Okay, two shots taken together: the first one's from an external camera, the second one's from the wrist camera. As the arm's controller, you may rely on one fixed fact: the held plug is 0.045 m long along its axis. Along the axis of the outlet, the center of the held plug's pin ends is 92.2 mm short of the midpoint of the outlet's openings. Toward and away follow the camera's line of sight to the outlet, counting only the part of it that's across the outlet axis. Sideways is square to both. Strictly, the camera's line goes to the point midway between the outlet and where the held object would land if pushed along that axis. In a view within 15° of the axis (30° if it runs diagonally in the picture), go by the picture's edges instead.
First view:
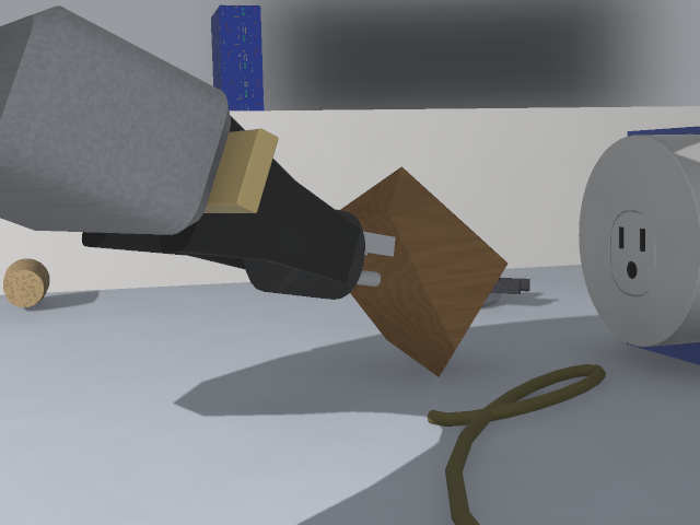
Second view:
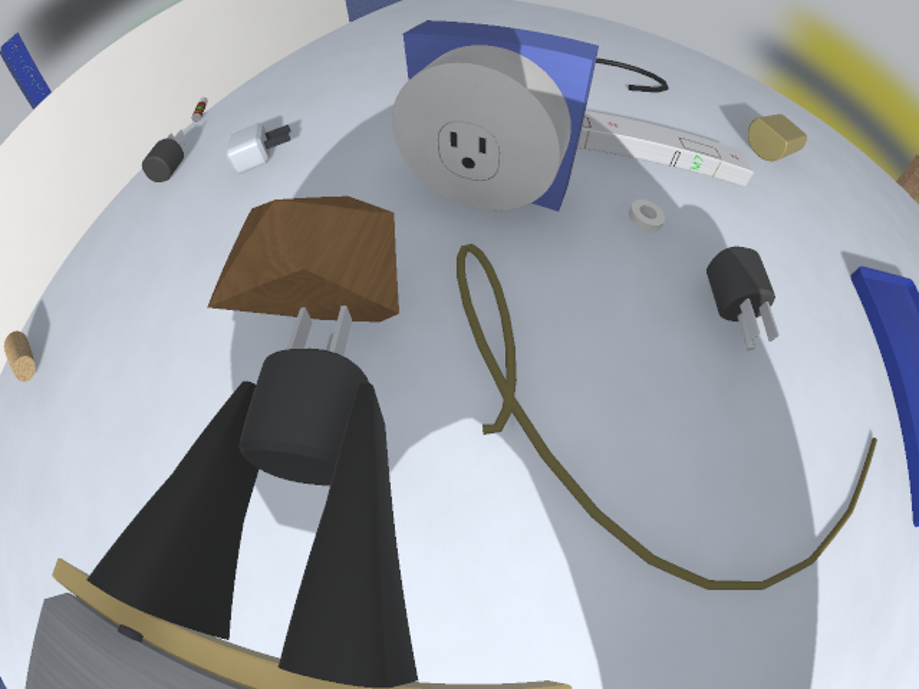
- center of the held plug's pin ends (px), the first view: (378, 261)
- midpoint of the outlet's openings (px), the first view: (631, 253)
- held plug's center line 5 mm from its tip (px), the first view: (367, 260)
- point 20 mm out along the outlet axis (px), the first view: (581, 256)
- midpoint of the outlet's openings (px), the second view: (468, 152)
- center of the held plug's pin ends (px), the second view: (331, 324)
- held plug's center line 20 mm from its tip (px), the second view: (316, 382)
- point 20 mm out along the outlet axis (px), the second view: (448, 179)
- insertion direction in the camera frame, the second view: [0.39, -0.84, 0.39]
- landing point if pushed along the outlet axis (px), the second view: (454, 146)
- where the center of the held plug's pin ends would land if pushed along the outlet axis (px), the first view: (622, 248)
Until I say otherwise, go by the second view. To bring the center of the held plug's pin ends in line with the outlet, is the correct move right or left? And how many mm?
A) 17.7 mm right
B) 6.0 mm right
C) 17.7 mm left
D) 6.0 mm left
B
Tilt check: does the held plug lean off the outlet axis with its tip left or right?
left
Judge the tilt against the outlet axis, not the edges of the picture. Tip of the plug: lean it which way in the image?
Right
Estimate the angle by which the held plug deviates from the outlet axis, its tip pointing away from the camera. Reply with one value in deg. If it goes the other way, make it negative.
21
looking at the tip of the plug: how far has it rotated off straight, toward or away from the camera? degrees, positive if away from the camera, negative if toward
+21°
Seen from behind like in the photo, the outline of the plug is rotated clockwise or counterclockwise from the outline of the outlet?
counterclockwise
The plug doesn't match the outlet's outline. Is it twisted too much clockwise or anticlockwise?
anticlockwise
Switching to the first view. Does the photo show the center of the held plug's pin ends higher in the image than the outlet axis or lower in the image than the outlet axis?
higher
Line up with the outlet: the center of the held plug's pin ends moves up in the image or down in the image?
down
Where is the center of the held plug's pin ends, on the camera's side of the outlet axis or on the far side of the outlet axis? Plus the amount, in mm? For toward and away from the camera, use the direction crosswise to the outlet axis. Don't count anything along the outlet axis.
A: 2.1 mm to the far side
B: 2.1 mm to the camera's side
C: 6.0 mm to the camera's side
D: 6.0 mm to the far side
D
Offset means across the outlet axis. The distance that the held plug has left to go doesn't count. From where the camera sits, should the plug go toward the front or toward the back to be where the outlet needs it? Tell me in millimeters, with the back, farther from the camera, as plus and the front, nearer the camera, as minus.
-6.0 mm
